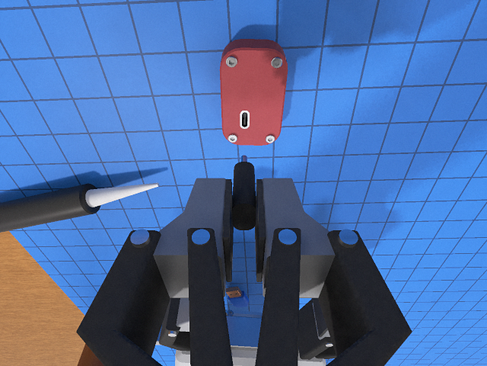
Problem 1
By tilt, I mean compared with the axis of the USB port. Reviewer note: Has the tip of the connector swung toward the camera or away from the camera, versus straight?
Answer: The tip has swung 3° away from the camera.
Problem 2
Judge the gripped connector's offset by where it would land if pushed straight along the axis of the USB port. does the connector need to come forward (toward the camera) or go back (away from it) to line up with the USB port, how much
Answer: back, 3.0 mm
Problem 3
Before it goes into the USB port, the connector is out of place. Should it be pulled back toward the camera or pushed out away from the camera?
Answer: Pushed out
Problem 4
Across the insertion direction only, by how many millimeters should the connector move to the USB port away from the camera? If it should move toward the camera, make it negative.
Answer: +3.0 mm
